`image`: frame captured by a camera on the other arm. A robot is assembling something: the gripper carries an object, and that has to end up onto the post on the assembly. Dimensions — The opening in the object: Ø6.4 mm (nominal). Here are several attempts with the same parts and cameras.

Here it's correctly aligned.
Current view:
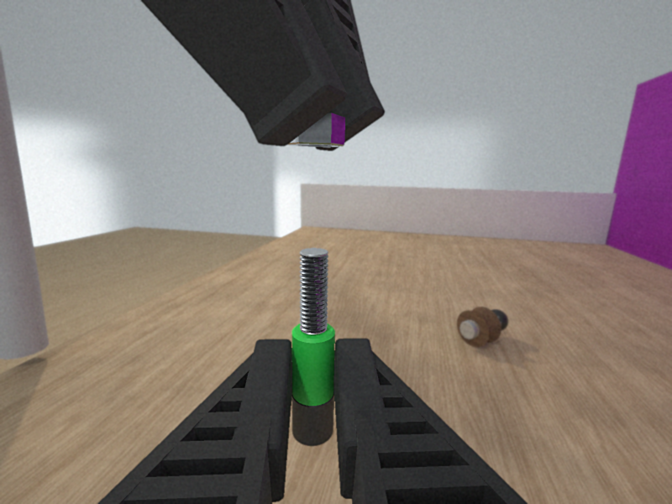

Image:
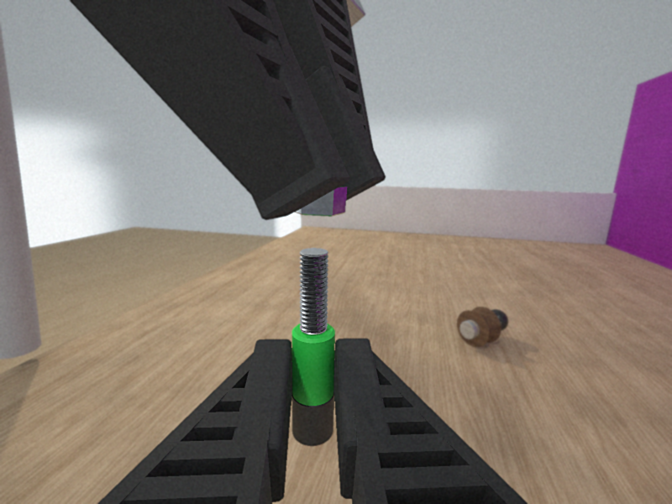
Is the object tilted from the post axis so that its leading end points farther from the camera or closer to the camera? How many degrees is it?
0°
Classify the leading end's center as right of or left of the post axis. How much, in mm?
0 mm
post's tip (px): [314, 251]
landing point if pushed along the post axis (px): [316, 253]
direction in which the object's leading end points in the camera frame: [-0.06, 0.96, 0.26]

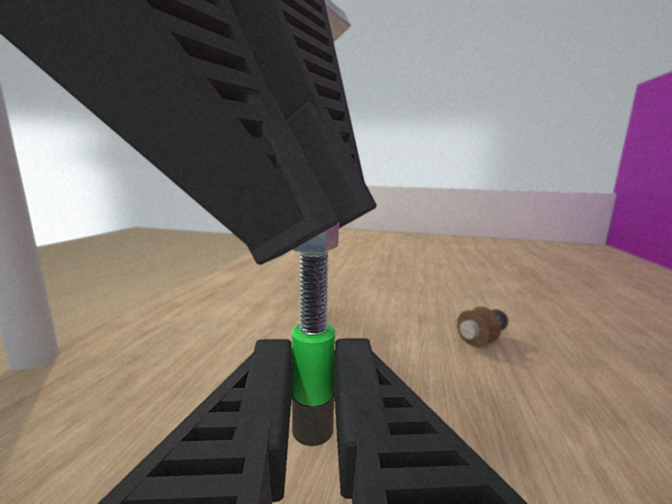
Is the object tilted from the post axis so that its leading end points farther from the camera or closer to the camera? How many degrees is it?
closer, 2°
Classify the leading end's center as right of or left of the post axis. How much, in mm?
left, 1 mm
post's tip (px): [314, 251]
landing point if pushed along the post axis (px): [309, 253]
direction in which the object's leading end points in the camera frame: [-0.06, 0.97, 0.22]

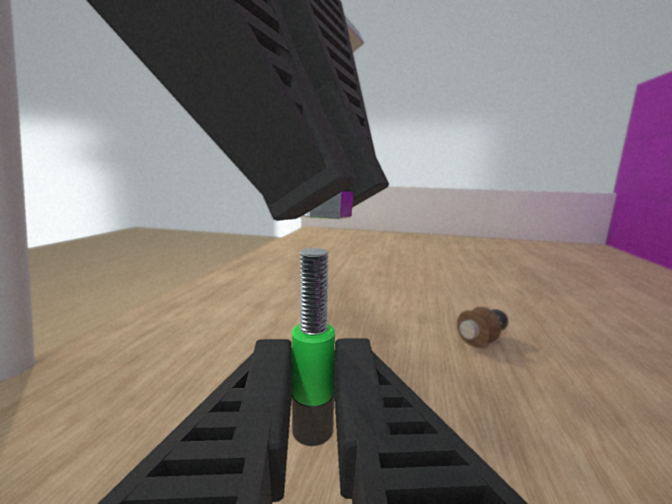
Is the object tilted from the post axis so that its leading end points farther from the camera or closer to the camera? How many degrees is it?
closer, 4°
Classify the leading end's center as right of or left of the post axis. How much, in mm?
right, 2 mm
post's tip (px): [314, 251]
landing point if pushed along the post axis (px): [323, 250]
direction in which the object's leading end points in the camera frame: [-0.05, 0.98, 0.18]

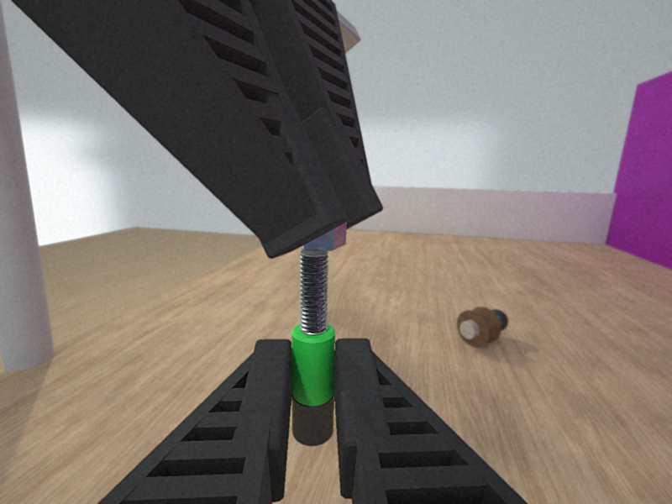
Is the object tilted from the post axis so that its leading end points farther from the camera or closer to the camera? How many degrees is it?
0°
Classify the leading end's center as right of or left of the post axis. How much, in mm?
right, 1 mm
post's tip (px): [314, 251]
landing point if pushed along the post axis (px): [318, 250]
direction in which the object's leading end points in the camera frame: [-0.03, 0.97, 0.25]

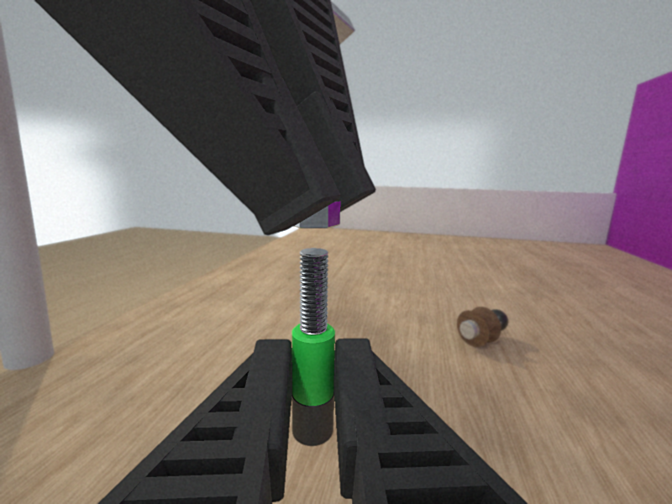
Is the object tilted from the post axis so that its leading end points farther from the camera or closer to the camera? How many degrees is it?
closer, 3°
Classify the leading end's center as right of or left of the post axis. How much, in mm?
0 mm
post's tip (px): [314, 251]
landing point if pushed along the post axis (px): [313, 246]
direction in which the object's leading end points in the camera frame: [-0.01, 0.98, 0.21]
